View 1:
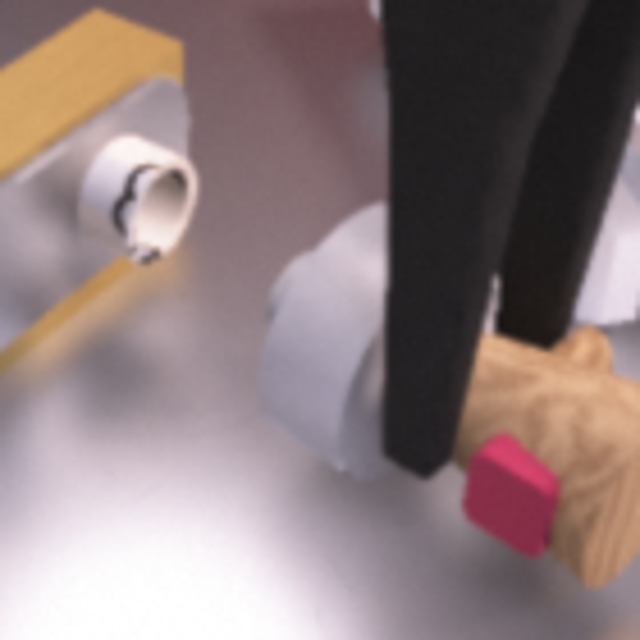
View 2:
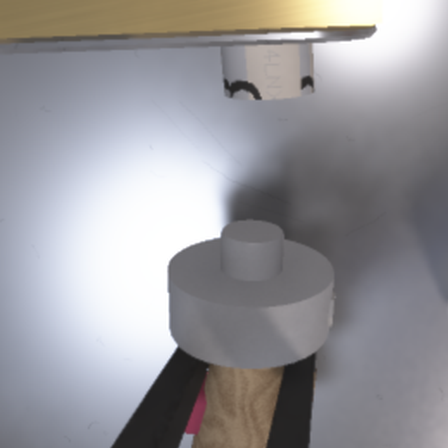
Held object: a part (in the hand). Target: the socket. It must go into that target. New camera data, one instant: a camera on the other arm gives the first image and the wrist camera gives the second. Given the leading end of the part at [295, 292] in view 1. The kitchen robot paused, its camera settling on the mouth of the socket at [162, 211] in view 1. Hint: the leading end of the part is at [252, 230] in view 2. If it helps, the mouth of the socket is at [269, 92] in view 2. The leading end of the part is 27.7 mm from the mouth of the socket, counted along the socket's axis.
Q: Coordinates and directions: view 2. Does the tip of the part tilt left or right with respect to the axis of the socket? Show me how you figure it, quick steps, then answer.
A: Tip at [252, 230]
50 mm back along its center line: [247, 418]
If it were straight, that would be at [268, 422]
The difference has a component of 21.1 px left
At about 4.06 px/mm, that's 21.1 / 4.06 = 5.2 mm
Its back end leans asin(5.2 / 50) = 6° that way, so its tip points right
Final answer: Right
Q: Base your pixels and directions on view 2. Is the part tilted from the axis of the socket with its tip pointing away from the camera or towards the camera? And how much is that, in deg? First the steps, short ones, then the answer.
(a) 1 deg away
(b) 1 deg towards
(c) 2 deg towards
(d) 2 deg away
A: Tip at [252, 230]
50 mm back along its center line: [247, 418]
If it were straight, that would be at [268, 422]
The difference has a component of 5.0 px away from the camera
At about 2.49 px/mm, that's 5.0 / 2.49 = 2.0 mm
Its back end leans asin(2.0 / 50) = 2° that way, so its tip points towards the camera
Final answer: c
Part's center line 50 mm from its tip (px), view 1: [588, 462]
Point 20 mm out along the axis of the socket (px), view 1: [271, 260]
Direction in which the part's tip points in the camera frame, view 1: [-0.75, -0.46, 0.47]
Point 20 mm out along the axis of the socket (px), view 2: [276, 193]
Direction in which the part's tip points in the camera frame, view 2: [0.07, -0.88, -0.46]
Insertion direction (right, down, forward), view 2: [-0.04, -0.90, -0.44]
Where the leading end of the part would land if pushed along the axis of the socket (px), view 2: [241, 94]
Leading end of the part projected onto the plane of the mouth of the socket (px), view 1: [140, 222]
